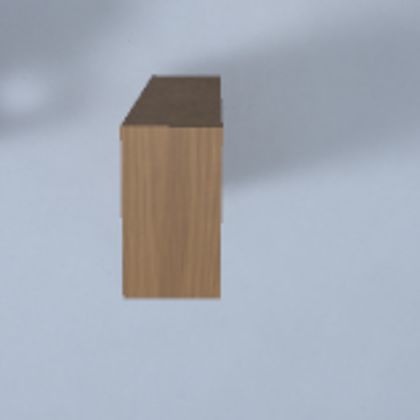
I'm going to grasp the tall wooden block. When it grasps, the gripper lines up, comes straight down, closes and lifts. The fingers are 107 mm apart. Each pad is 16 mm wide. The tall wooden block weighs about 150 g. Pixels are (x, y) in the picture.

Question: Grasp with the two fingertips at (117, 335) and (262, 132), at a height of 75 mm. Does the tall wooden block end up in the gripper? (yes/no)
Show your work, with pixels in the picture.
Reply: Way in: clear.
The fingers overlap it by 40 mm from their tips.
They meet a corner or a slope.
That's too steep for friction to hold.
Answer: no
